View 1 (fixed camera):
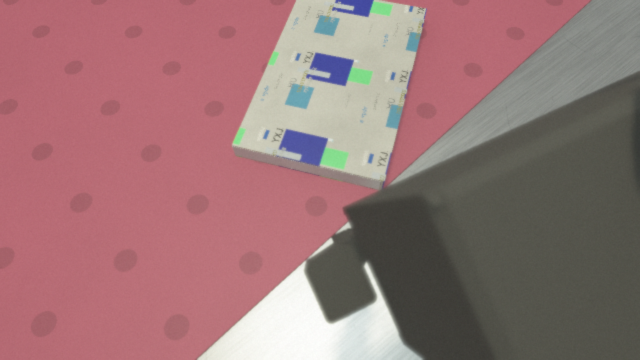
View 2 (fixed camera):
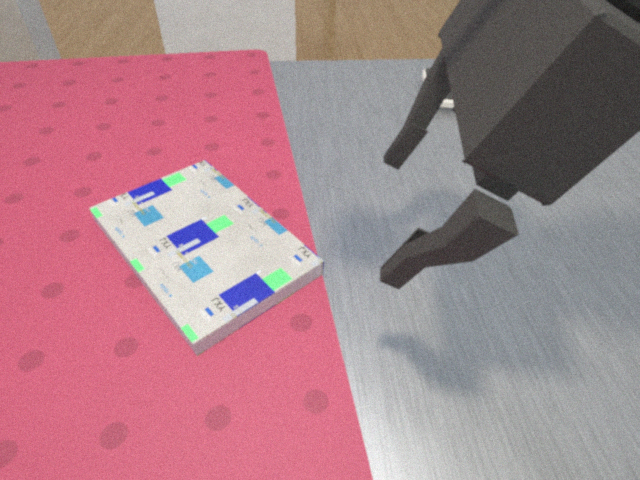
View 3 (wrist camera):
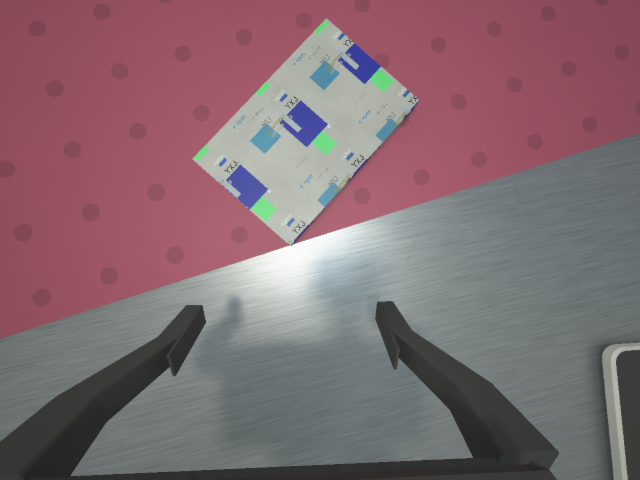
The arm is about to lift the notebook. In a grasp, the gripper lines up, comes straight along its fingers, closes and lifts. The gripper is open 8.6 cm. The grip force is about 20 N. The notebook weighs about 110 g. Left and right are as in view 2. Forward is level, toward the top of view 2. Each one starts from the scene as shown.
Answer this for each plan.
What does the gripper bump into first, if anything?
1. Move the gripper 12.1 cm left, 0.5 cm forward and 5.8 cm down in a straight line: The notebook
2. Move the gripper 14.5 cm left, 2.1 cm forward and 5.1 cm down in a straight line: The notebook
